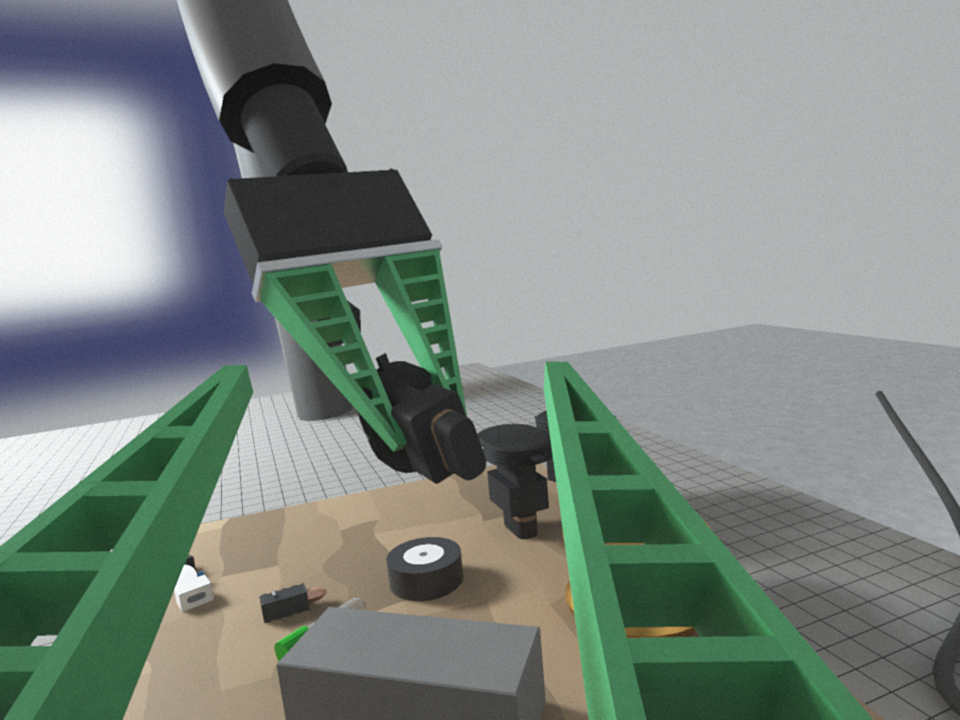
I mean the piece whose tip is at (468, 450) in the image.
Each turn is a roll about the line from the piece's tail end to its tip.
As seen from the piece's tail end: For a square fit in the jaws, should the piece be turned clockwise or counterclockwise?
counterclockwise

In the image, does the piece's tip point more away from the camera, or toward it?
toward
